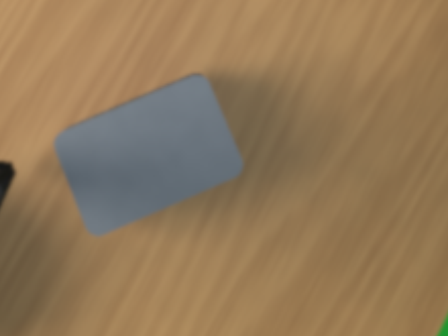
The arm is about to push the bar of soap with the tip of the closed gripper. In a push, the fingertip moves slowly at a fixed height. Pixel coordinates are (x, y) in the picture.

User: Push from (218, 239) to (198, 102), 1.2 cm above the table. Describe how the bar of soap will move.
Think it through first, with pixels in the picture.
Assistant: In the picture, it goes mostly up.
The center of mass is at (149, 150).
The push's line passes right of the center of mass.
Pushing up, right of the center of mass, turns it counterclockwise.
Answer: It slides, and turns counterclockwise by about 40° (seen from above).
